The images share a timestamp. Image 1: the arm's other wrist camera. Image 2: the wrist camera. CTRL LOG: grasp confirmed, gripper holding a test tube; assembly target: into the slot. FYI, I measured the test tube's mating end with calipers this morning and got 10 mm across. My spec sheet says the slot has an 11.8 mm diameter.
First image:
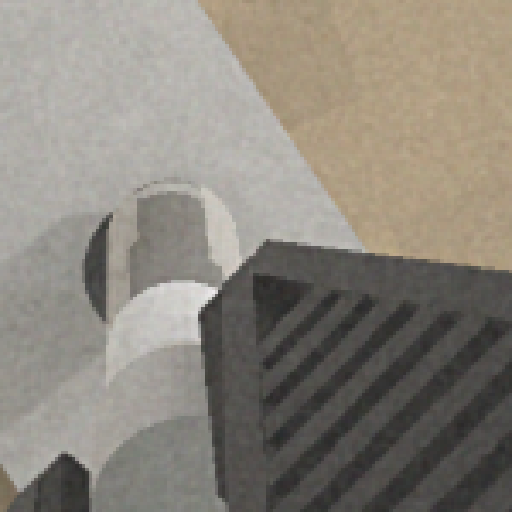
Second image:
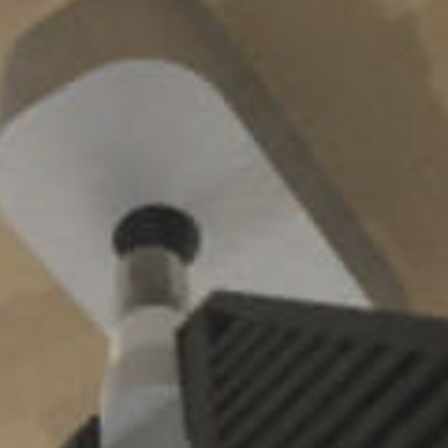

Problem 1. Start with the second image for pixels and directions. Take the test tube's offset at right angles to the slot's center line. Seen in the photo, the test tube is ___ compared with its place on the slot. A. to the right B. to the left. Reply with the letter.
B
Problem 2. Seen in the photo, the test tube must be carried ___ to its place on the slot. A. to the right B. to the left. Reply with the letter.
A
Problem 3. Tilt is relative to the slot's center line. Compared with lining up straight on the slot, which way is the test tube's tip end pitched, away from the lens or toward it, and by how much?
Away from the lens, 20°
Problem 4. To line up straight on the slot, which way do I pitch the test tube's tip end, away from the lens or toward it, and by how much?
Toward the lens, 20°
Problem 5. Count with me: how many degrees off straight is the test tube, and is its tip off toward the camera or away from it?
20 degrees, away from the camera.
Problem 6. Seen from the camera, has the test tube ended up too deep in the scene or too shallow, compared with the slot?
Too deep
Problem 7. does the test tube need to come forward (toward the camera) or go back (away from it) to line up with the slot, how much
forward, 2 mm
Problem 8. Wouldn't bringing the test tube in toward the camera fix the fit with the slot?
Yes
